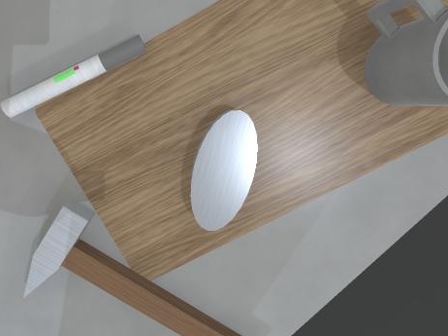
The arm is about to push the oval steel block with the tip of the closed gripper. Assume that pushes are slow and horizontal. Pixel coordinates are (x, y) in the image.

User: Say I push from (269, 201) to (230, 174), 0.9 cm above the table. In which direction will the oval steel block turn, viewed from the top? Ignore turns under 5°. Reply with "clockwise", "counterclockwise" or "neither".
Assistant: neither
